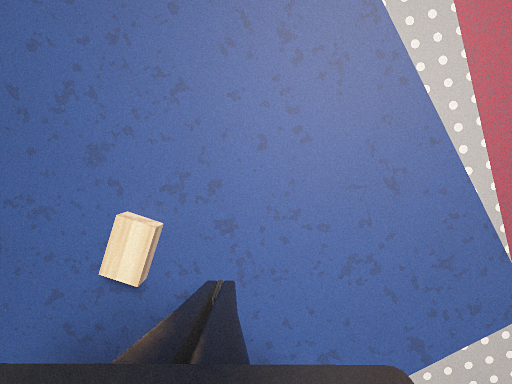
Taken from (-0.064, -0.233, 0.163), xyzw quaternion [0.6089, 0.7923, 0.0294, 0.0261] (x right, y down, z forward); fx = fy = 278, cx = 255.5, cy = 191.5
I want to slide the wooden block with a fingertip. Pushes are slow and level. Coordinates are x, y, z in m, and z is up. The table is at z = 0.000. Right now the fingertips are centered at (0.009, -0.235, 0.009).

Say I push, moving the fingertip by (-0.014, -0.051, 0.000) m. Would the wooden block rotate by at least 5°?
Yes.

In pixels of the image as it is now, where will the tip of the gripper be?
(140, 245)
